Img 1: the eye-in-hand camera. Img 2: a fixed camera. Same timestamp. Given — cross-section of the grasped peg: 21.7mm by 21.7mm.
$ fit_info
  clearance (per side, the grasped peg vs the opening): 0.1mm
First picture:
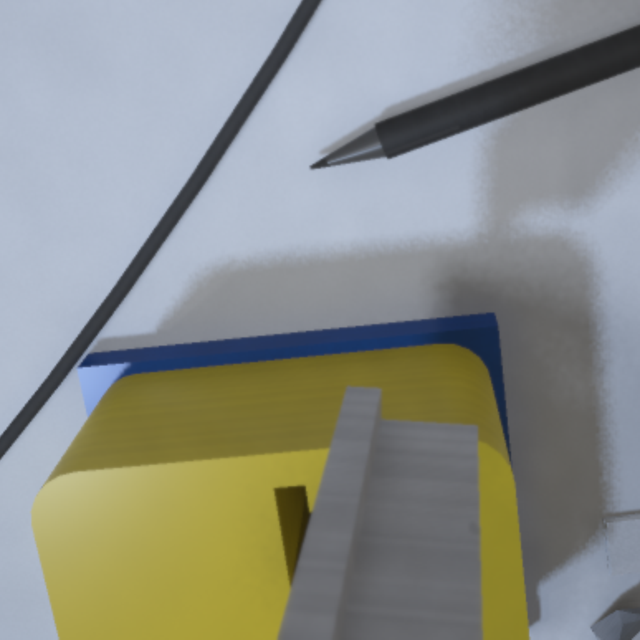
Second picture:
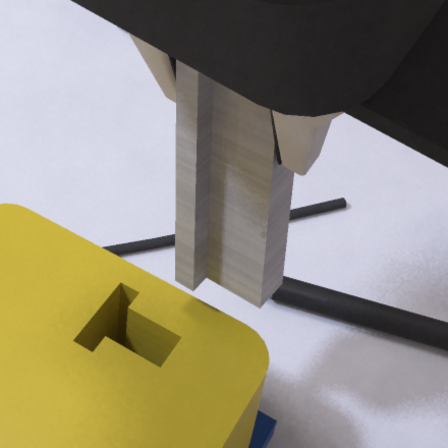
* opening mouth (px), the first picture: [340, 534]
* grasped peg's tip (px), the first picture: [411, 448]
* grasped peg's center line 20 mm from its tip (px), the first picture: [402, 530]
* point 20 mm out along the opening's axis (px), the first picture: [332, 618]
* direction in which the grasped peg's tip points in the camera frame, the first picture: [0.12, -0.22, 0.97]
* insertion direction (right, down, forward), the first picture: [0.03, -0.22, 0.98]
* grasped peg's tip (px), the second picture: [234, 275]
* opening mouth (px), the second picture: [133, 331]
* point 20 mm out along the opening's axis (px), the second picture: [137, 280]
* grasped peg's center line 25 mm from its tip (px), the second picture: [239, 203]
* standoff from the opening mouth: 9.8 mm
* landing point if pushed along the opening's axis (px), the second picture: [230, 299]
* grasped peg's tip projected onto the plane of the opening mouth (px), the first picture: [410, 417]

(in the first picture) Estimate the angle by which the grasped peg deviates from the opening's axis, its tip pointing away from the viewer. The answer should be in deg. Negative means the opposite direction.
-1

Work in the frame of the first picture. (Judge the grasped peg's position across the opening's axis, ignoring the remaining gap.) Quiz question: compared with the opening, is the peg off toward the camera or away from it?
Toward it

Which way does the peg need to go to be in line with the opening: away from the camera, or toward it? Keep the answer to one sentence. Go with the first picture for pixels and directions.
It needs to go away from the camera.

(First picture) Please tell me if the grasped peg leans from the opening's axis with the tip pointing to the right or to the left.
right

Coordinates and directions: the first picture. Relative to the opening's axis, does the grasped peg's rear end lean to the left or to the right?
left

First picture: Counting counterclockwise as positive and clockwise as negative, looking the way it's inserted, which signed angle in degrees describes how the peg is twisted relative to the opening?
-7°

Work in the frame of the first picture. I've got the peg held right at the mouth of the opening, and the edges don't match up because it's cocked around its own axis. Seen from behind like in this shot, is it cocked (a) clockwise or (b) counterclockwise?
a

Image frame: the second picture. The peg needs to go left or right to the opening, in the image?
Left
